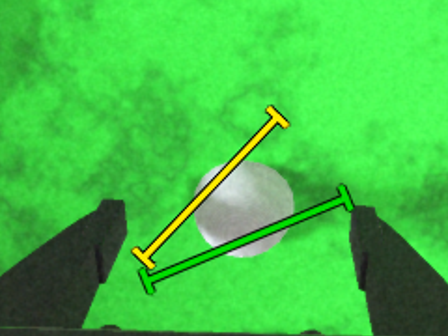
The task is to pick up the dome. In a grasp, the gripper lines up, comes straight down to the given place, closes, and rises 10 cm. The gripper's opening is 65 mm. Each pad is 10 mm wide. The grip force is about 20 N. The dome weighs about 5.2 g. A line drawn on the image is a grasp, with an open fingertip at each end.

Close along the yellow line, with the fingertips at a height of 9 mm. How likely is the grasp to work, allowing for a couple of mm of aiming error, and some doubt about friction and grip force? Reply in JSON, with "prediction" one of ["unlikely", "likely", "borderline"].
{"prediction": "unlikely"}
